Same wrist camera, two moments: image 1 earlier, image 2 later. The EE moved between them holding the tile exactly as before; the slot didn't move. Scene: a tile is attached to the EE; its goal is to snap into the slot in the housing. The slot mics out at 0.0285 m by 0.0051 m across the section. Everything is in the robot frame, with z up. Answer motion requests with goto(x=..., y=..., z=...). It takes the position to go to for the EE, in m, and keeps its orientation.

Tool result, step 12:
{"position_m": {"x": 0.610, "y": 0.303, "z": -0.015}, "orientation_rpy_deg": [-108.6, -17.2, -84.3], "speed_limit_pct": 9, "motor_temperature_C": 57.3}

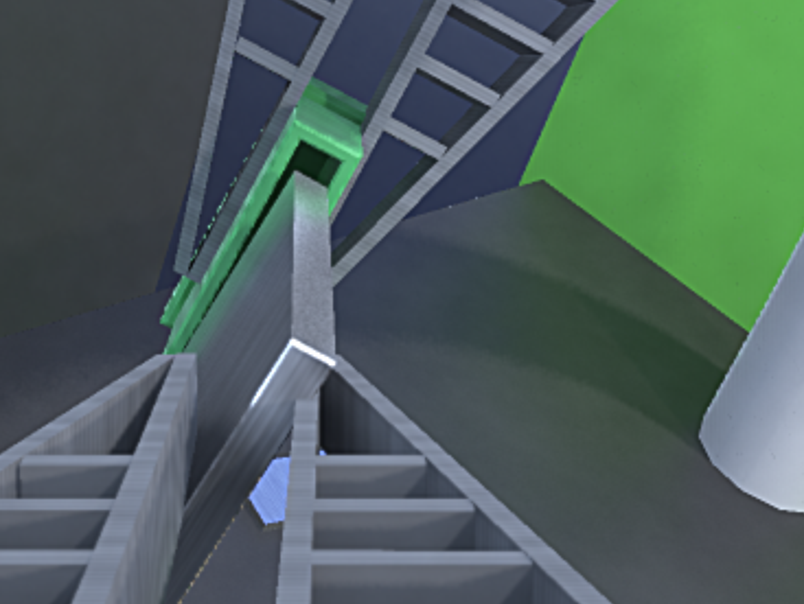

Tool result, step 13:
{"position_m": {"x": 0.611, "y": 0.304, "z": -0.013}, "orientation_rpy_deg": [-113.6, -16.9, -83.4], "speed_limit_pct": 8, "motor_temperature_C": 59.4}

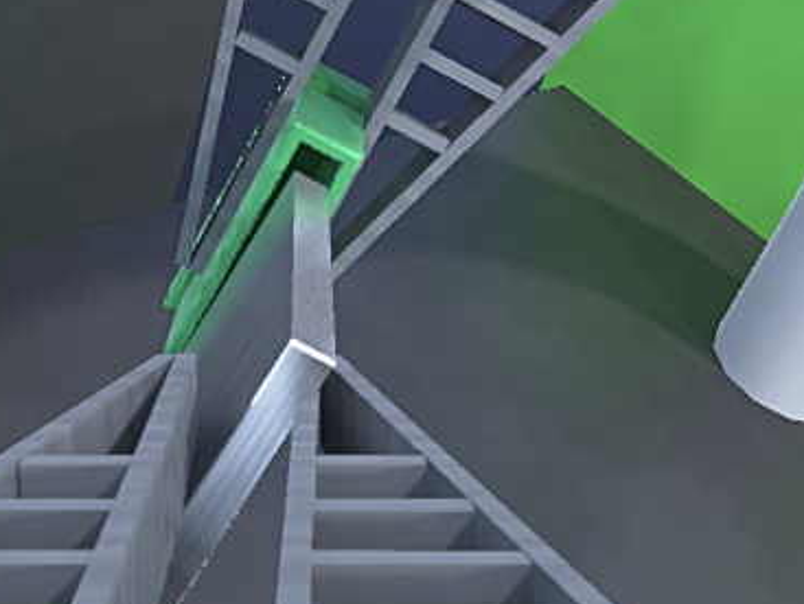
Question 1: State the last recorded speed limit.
8%
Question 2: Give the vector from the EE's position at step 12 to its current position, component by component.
{"x": 0.001, "y": 0.001, "z": 0.002}
